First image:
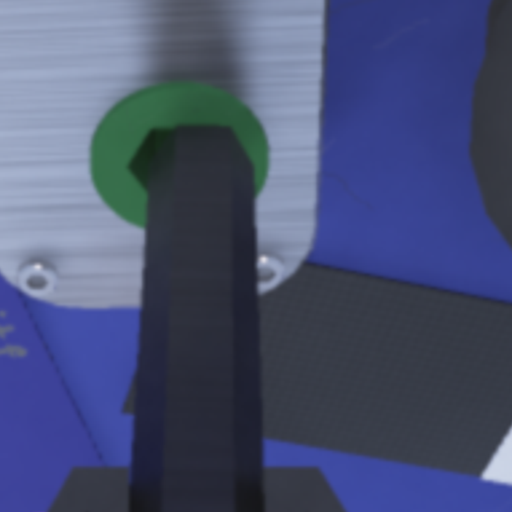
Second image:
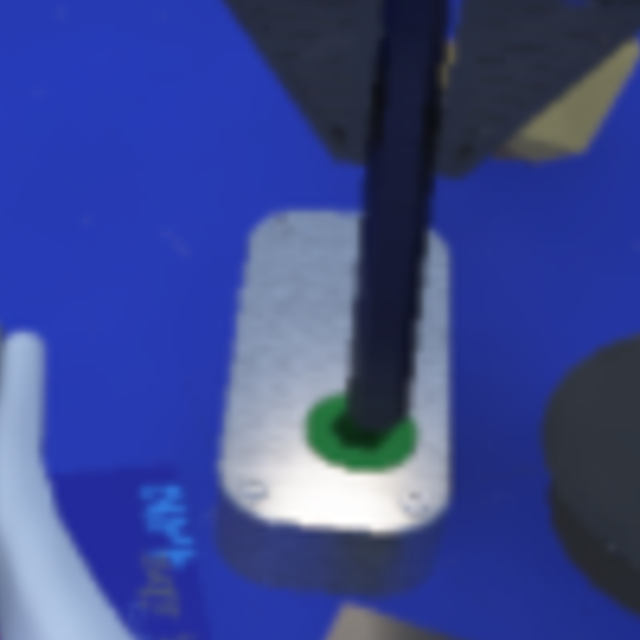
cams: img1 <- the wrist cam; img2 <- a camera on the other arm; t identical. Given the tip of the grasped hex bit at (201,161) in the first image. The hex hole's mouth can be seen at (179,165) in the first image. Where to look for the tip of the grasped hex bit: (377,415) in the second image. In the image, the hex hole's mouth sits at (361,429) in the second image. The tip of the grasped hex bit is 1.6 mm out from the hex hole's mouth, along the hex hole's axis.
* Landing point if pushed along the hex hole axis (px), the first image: (201,151)
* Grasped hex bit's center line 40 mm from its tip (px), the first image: (197,453)
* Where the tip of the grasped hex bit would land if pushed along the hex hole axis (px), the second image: (376,423)
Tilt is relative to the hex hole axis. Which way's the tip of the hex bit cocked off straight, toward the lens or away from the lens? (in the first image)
Away
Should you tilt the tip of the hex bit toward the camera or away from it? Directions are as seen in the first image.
toward
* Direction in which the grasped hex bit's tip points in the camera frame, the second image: [-0.02, 0.81, 0.58]
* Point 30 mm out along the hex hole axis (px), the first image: (182,387)
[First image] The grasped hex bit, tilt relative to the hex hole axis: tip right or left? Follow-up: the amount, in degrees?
Right, 2°
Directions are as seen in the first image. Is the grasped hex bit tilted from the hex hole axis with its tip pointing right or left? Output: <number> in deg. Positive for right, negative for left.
2
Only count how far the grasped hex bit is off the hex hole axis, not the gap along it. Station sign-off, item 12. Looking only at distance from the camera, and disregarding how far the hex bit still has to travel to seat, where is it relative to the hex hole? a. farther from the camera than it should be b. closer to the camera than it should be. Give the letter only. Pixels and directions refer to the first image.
b
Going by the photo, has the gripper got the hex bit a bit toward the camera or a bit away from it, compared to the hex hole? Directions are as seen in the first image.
A bit toward the camera, 2 mm.
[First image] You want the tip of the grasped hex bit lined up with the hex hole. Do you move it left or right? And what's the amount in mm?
Left, 2 mm
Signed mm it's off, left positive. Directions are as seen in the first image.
-2 mm
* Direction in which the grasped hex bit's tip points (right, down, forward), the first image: [0.05, -0.67, 0.74]
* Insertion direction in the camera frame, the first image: [0.01, -0.73, 0.69]
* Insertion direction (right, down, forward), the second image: [-0.04, 0.77, 0.64]
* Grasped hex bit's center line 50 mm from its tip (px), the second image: (403,125)
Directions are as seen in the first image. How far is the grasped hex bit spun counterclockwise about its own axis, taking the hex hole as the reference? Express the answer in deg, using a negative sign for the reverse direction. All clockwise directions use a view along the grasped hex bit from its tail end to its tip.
-3
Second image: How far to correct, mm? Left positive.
2 mm
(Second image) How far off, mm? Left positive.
-2 mm
